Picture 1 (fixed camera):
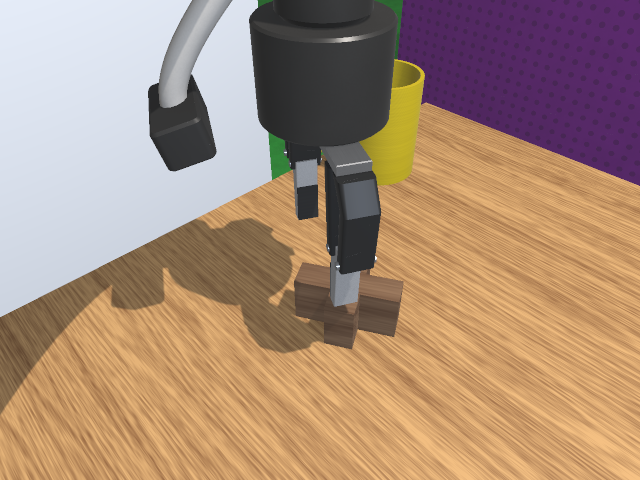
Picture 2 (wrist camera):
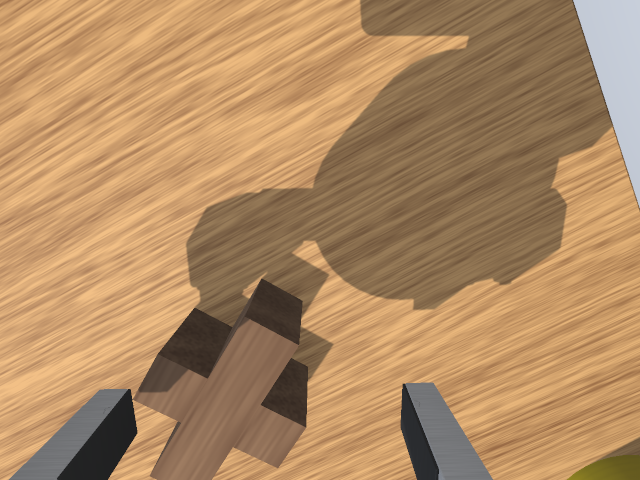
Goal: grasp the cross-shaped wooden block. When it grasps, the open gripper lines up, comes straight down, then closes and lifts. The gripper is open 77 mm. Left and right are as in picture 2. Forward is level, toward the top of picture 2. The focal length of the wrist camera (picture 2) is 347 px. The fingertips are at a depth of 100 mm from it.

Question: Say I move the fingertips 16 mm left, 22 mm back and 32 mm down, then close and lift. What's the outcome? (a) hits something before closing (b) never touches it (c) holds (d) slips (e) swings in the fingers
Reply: c

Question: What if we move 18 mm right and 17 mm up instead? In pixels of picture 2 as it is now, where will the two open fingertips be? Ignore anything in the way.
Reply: [175, 460] and [492, 452]
